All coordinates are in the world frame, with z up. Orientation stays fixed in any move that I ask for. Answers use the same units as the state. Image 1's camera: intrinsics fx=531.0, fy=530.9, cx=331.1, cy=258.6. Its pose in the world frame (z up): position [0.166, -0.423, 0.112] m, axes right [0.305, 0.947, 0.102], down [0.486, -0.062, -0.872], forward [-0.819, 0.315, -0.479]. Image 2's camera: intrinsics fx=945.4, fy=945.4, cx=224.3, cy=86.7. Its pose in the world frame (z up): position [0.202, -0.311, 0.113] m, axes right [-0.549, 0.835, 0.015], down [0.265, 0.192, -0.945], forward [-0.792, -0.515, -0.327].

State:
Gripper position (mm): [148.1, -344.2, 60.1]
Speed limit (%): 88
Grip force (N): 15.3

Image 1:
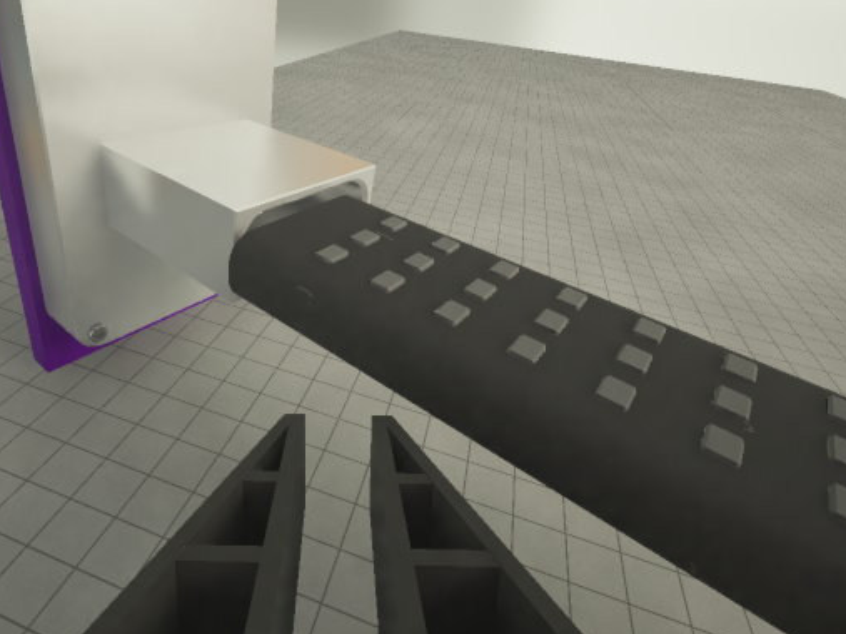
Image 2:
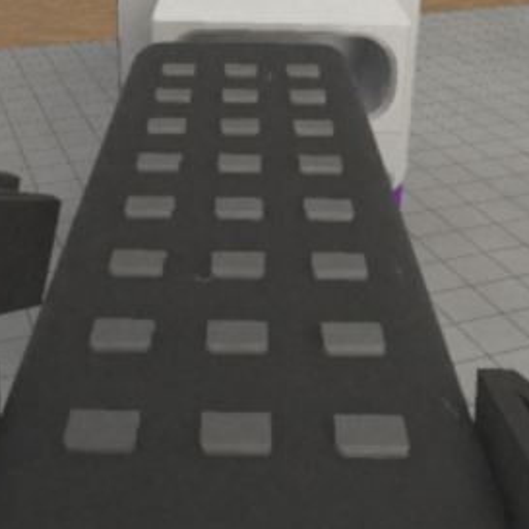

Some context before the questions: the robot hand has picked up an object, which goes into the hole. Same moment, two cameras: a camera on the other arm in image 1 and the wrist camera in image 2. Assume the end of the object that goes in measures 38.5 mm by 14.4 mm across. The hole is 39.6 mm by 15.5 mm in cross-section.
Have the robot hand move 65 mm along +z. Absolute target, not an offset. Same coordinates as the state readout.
[148.1, -344.2, 125.1]

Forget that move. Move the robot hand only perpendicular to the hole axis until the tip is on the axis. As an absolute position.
[144.5, -338.4, 60.2]
